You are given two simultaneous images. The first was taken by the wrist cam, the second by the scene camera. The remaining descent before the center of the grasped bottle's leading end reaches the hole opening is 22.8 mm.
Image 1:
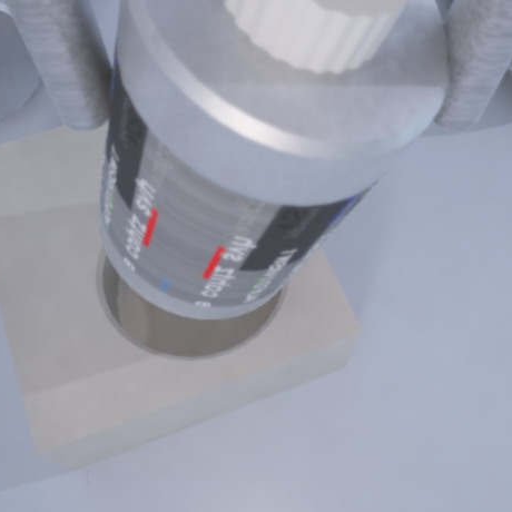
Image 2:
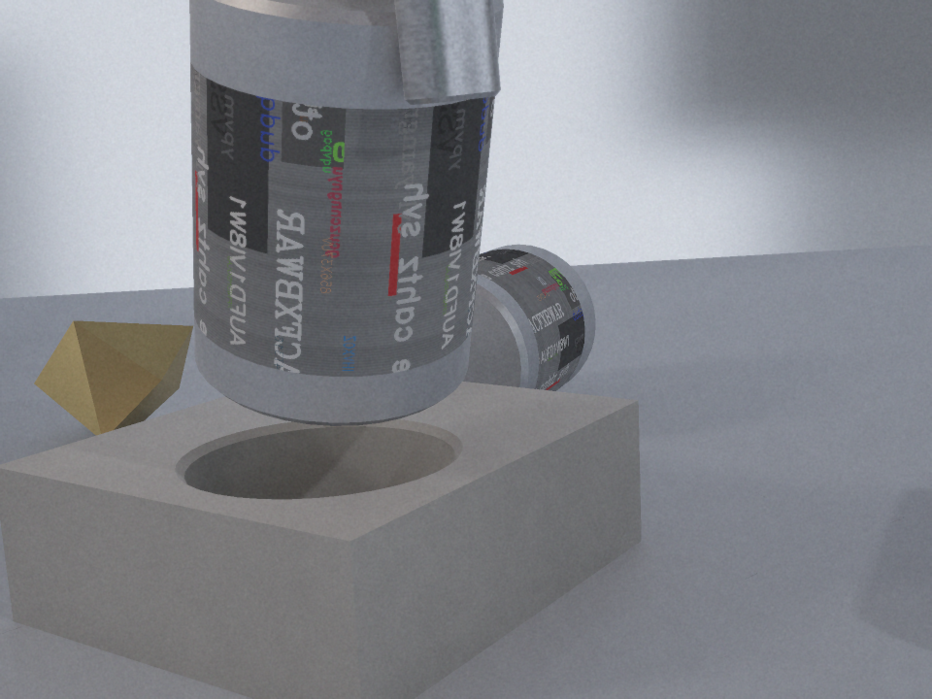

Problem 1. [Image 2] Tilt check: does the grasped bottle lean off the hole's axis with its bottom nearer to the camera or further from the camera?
further
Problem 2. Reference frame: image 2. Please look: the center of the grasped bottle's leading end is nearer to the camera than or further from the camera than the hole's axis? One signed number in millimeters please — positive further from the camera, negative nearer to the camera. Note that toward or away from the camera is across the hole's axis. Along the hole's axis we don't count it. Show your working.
Image 2: bottom at (333, 360), hole at (320, 453)
Image 1: bottom at (201, 227), hole at (193, 268)
Let g be the gap along the axis, d the offset away from image 2's camera, and s the offset to the right in image 2
s ≈ 4.4 mm
In image 2 it looks 21.1 mm out along the axis: 0.96 g + 0.27 d = 21.1
In image 1 it looks 5.2 mm across the axis (right is positive): -0.77 d + 0.64 s = 5.2
Solving: g = 22.8 mm, d = -3.1 mm
=> -3.1
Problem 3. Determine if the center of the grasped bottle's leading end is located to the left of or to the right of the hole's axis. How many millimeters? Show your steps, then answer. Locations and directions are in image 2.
Bottom at (333, 360), hole at (320, 453)
Gap along the axis ≈ 22.8 mm
Pushed straight in, it lands at (339, 455)
Its miss has a component of 18.9 px to the right
Scale that way ≈ 4.27 px/mm
Offset = 18.9 / 4.27 = 4.4 mm
=> 4.4 mm right
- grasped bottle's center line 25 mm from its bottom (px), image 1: (220, 184)
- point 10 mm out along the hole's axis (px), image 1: (190, 254)
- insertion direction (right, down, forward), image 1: [0.00, 0.36, 0.93]
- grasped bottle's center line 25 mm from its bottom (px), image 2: (337, 261)
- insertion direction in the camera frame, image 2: [0.05, 0.98, 0.20]
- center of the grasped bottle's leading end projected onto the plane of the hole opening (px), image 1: (207, 261)
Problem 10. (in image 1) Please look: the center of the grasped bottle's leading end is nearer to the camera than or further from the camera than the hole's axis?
further
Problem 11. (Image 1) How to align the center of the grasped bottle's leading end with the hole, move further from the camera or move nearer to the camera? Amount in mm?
1.5 mm nearer
